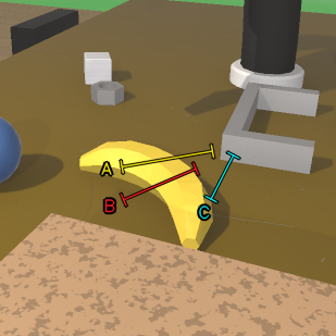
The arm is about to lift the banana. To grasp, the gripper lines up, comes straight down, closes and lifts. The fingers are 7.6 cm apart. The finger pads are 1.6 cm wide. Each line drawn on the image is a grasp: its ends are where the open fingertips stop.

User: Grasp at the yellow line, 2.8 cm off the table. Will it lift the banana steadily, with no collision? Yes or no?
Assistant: No
